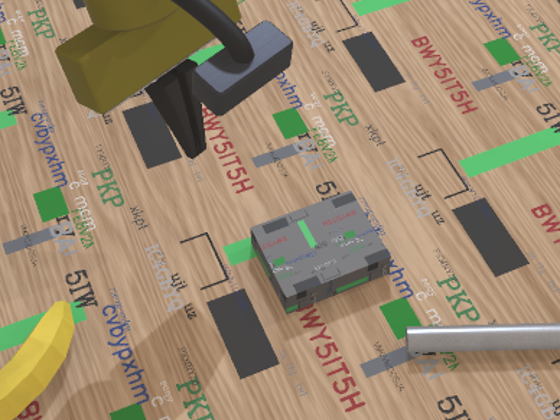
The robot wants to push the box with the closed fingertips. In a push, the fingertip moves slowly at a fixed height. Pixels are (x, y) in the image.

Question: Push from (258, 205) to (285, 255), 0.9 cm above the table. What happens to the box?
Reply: It slides, and turns counterclockwise by about 25° (seen from above).
